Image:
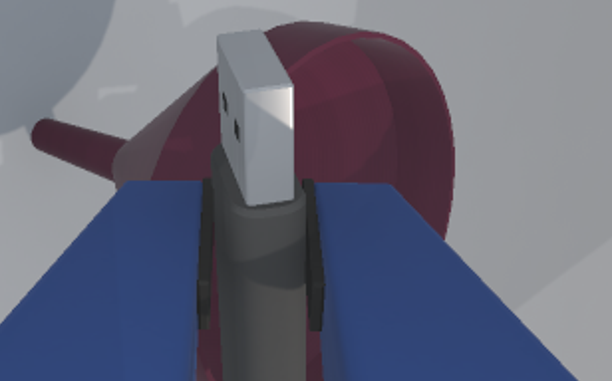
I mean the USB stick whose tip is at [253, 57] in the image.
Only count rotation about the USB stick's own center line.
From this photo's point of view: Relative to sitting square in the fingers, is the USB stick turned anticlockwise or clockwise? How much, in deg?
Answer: 12° anticlockwise
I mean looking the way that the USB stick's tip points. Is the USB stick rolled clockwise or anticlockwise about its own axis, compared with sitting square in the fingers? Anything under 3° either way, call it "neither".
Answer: Clockwise
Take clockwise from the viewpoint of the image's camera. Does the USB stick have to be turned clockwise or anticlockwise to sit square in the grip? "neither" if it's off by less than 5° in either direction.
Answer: Clockwise
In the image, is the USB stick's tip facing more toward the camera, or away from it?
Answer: Toward
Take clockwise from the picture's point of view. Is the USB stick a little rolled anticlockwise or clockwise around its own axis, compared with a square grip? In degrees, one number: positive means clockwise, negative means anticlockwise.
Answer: -12
